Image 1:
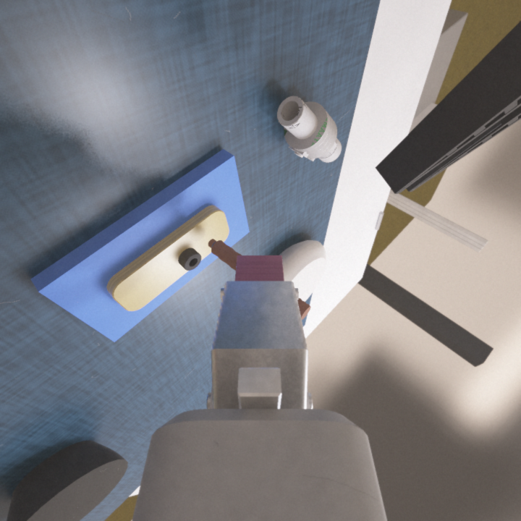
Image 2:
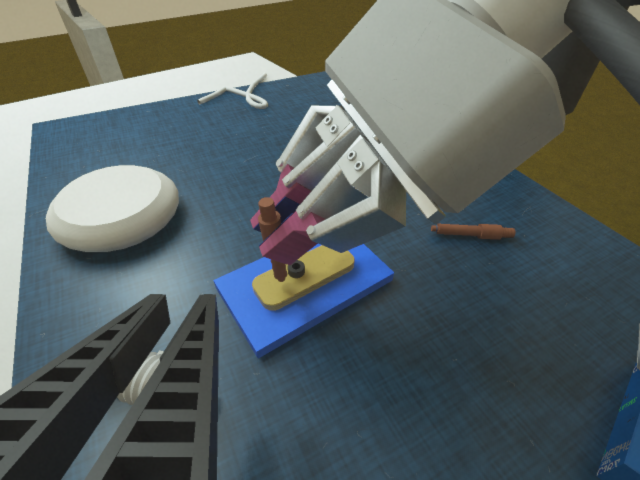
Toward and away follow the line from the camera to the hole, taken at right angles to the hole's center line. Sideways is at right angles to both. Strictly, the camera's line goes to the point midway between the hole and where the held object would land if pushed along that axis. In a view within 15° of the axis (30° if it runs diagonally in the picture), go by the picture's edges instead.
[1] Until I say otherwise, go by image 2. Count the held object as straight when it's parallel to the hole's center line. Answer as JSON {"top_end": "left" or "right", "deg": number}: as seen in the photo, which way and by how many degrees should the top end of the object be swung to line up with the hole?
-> {"top_end": "right", "deg": 4}
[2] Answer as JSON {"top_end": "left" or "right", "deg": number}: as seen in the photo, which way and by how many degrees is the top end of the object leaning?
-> {"top_end": "left", "deg": 4}
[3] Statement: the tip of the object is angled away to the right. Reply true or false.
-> true
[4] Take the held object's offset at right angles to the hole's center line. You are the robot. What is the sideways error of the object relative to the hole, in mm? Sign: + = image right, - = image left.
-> -10.4 mm
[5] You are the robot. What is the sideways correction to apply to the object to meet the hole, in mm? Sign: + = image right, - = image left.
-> +10.4 mm
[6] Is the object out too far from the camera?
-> No
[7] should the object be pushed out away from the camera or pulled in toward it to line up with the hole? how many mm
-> pushed out away from the camera, 10.7 mm
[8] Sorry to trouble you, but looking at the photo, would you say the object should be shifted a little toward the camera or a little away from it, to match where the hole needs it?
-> away
